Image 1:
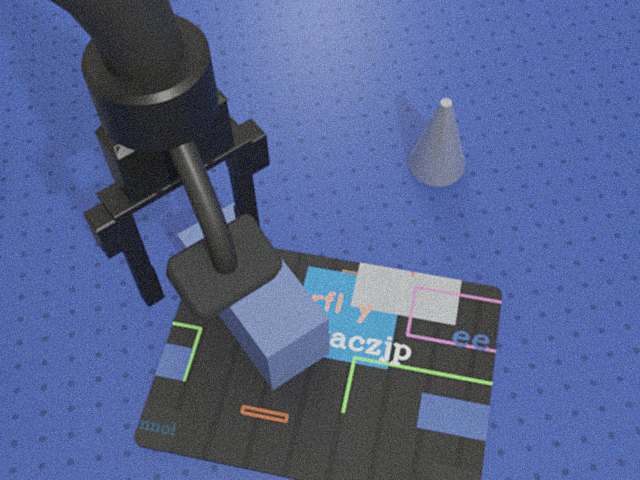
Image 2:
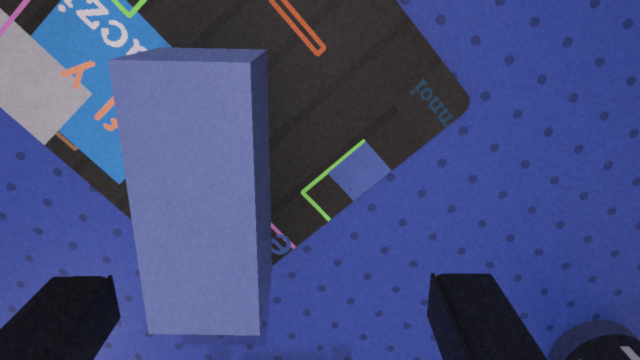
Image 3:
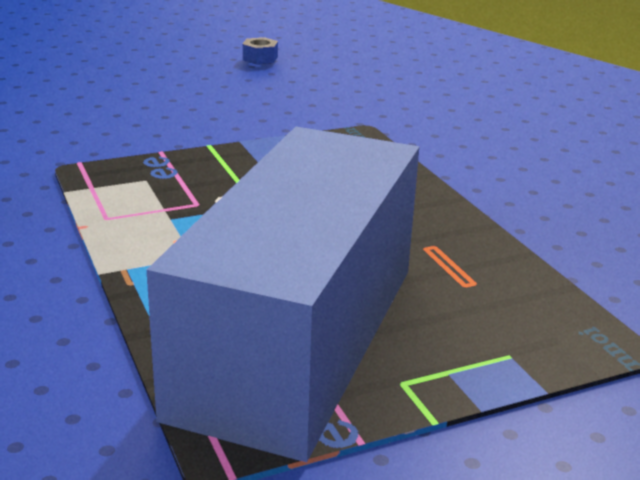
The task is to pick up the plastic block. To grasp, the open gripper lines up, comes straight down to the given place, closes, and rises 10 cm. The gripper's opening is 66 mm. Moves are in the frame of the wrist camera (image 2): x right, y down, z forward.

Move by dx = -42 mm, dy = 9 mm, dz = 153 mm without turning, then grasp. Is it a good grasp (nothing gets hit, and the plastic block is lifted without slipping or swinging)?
No
